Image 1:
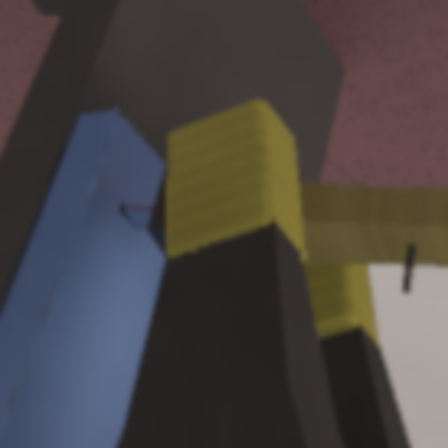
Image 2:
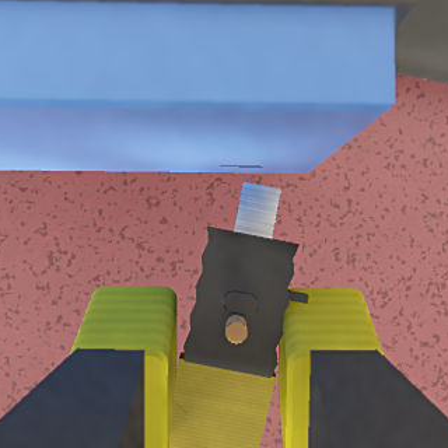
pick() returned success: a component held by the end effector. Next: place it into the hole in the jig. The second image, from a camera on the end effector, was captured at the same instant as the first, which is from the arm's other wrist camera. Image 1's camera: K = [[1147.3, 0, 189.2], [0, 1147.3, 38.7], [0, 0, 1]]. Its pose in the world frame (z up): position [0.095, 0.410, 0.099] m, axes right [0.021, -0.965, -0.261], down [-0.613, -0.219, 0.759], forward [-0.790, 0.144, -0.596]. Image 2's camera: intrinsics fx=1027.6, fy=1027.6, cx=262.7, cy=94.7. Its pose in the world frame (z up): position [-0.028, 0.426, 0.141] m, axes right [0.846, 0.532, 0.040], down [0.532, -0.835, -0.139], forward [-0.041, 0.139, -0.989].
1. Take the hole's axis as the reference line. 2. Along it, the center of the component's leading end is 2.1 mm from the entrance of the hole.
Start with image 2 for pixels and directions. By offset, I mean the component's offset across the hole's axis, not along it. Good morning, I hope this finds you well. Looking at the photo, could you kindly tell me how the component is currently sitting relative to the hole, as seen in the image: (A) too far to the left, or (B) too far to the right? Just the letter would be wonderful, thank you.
B
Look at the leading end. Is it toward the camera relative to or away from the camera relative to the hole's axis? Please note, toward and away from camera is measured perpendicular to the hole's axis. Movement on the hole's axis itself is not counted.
toward
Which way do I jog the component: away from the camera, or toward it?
away
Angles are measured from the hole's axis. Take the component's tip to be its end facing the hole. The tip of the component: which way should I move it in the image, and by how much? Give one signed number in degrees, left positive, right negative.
10°
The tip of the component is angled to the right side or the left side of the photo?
It is angled to the right side.
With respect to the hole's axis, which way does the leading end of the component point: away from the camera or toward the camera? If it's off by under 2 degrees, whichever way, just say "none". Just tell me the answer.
none
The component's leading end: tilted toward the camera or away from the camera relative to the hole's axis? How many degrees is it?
1 degree toward
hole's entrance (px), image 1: x=130, y=216
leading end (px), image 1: x=131, y=216
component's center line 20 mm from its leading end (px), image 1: x=287, y=222
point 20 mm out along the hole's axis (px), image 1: x=271, y=207
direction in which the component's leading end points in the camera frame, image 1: [-0.91, 0.03, 0.41]
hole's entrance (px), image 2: x=241, y=166
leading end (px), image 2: x=262, y=185
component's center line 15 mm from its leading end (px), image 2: x=234, y=330
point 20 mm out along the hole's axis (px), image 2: x=239, y=361
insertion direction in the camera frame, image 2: [0.01, -0.99, 0.14]
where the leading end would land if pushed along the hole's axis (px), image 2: x=262, y=165
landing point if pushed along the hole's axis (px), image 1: x=117, y=217
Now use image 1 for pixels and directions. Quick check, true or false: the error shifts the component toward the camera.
True
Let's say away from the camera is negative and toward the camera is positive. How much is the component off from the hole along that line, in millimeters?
+3 mm
